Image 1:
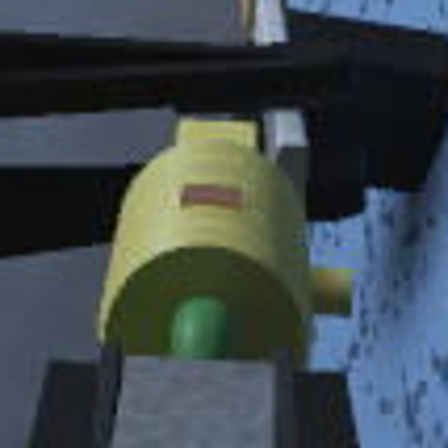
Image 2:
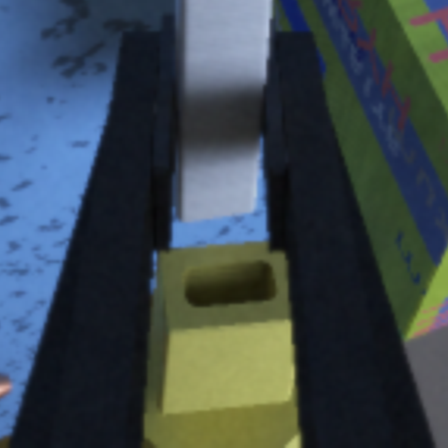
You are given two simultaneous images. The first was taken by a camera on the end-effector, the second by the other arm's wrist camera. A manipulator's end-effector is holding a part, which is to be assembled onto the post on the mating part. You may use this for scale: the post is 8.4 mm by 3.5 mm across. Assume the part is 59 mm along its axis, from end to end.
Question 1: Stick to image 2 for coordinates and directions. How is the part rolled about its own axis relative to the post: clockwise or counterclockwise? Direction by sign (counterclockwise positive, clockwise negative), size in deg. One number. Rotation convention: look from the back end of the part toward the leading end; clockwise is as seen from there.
2

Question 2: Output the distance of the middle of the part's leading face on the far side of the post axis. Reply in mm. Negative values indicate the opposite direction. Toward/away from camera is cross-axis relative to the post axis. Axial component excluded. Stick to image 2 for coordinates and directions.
-7.9

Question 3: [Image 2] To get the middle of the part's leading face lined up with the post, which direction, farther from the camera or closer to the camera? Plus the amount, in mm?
farther, 7.9 mm

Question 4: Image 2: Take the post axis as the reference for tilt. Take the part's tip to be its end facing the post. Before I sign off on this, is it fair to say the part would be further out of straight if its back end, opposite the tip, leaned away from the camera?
No

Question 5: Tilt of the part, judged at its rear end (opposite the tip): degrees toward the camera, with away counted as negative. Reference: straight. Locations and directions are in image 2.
3°

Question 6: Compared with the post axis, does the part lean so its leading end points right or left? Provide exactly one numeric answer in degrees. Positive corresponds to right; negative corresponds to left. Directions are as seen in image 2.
3

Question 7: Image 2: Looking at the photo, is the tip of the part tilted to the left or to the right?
To the right.
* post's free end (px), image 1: (290, 179)
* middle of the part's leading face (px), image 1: (217, 176)
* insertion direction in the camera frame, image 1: [0.04, -0.23, 0.97]
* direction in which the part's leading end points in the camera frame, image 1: [0.08, -0.29, 0.96]
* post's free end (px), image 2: (214, 202)
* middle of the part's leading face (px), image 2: (230, 283)
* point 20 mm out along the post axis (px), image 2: (209, 309)
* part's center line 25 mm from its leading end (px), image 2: (210, 425)
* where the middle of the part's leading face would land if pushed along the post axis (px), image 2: (230, 279)
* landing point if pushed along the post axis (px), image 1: (217, 174)

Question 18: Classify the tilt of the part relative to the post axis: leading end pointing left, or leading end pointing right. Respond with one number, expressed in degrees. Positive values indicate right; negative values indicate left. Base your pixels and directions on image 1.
3

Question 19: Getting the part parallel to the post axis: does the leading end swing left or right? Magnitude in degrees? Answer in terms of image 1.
left, 3 degrees
